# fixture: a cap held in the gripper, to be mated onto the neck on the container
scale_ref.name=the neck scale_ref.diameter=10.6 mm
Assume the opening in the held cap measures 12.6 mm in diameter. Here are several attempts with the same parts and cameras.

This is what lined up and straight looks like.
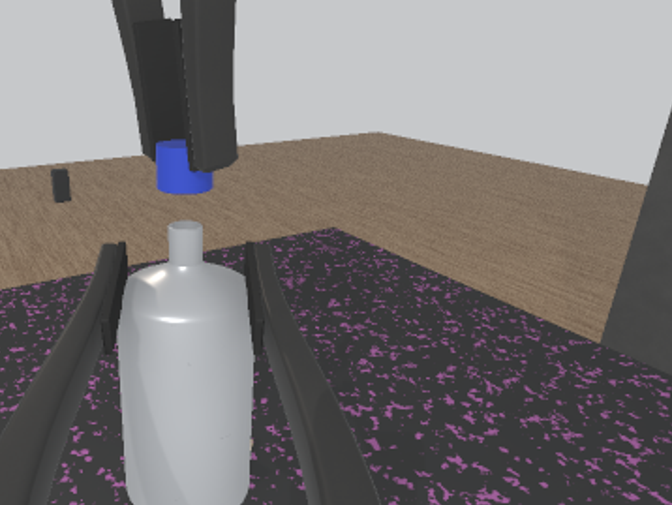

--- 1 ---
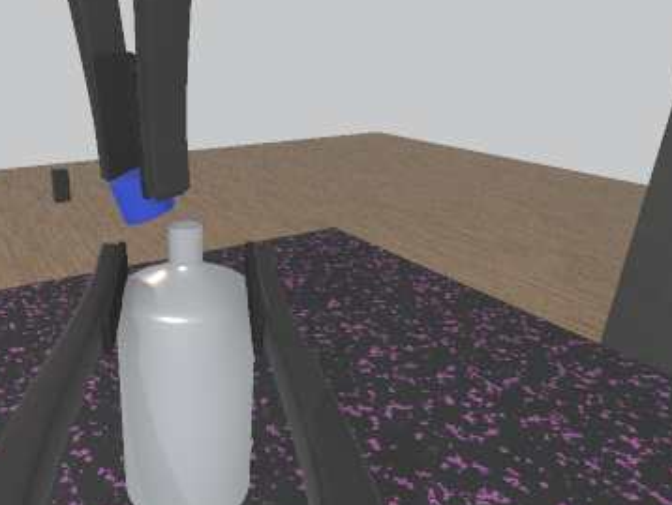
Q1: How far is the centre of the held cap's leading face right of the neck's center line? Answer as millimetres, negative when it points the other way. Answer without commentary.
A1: -10.7
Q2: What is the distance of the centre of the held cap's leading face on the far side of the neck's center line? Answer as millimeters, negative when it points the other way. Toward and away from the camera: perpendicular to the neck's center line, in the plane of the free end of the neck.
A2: 3.9
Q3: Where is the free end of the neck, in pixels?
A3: [185, 225]
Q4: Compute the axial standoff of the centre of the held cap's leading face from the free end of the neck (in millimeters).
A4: 2.9 mm

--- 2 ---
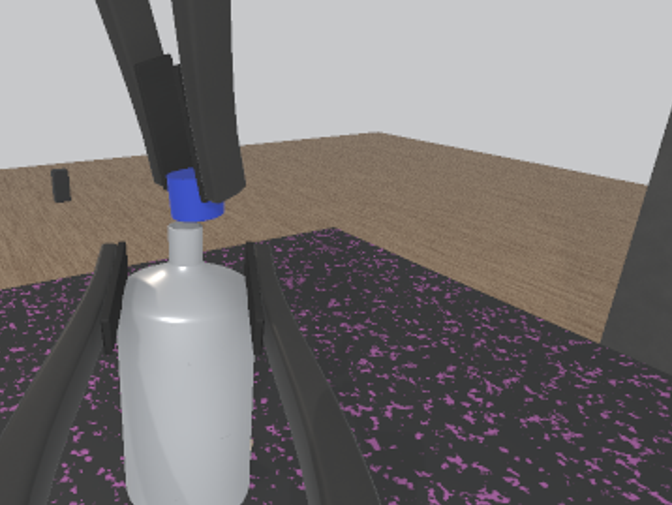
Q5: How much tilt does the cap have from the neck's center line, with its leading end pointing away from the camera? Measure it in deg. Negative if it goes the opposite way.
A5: 0.1
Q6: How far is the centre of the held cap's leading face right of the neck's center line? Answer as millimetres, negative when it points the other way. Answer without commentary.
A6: 4.0
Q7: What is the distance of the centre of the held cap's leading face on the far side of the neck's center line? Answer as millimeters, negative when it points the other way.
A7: 4.3
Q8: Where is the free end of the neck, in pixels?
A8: [185, 225]
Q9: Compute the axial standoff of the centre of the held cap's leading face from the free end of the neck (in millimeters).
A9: 2.3 mm

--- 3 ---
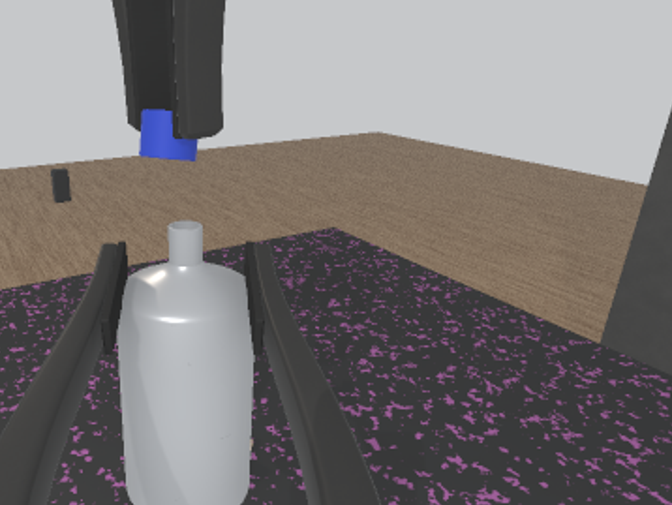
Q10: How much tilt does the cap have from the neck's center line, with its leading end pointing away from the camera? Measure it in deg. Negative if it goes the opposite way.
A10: -9.4
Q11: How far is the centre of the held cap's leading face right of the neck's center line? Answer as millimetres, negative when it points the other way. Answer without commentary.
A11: -5.0
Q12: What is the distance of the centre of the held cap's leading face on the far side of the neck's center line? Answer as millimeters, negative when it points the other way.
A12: 0.3
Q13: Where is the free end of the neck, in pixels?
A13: [185, 225]
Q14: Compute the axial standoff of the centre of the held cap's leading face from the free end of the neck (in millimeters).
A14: 20.6 mm

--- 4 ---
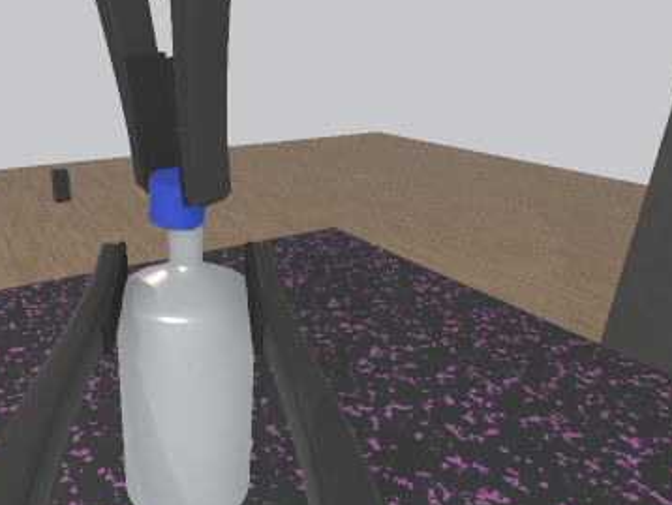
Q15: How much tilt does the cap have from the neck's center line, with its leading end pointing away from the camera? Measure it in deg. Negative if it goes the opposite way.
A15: 6.5
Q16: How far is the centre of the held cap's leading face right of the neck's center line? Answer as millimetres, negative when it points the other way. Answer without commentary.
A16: -2.7
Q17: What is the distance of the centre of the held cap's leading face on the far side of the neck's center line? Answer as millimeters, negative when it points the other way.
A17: -2.6
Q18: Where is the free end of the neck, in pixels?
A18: [185, 225]
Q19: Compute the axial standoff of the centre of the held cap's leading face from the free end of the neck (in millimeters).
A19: 2.8 mm

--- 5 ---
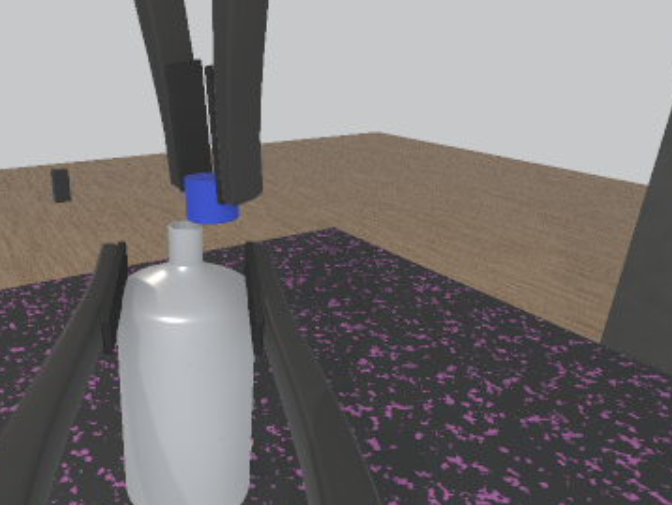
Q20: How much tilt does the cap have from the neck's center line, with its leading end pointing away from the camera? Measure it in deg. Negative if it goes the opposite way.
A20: -2.5
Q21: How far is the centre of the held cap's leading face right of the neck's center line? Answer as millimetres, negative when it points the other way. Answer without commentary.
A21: 8.6
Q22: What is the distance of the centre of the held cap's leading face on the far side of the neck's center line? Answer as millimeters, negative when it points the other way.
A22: 6.2
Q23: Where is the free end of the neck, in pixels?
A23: [185, 225]
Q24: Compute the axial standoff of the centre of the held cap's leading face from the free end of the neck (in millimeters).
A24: 0.6 mm

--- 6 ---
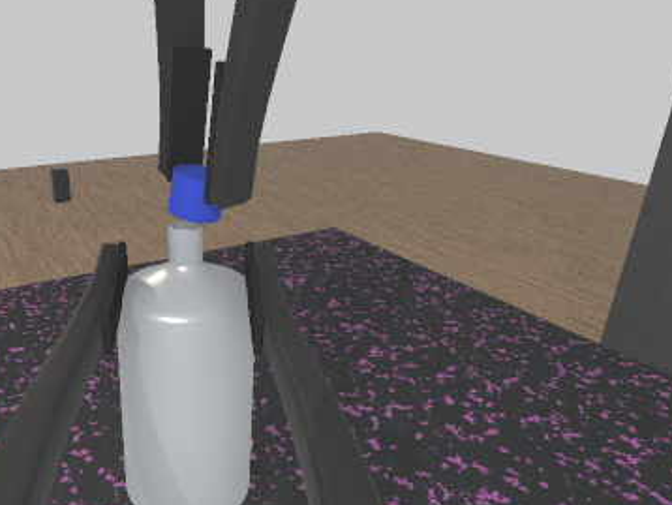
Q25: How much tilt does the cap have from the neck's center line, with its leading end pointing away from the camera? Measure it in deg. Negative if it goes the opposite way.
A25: 4.1
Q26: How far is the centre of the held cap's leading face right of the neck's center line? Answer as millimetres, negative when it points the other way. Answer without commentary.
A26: 2.8
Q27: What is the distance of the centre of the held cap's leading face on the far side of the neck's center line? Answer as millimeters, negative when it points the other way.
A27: 1.8
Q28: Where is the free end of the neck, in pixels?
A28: [185, 225]
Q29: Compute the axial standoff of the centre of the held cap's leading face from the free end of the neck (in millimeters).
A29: 3.3 mm

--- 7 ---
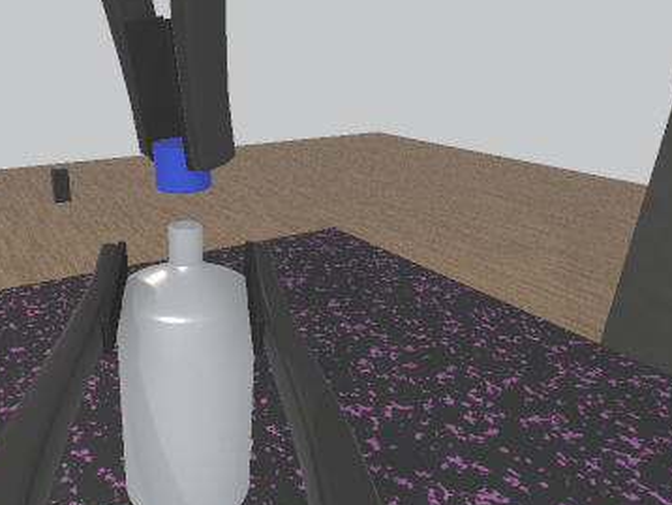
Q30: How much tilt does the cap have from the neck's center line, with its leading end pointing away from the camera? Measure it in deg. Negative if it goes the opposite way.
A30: 2.1
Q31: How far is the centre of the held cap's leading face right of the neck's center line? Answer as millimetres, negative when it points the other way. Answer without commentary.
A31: -0.3
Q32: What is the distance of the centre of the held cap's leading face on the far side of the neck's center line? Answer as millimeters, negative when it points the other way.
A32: 0.2
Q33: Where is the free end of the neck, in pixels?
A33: [185, 225]
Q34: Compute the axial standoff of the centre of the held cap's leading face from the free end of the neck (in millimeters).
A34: 12.3 mm
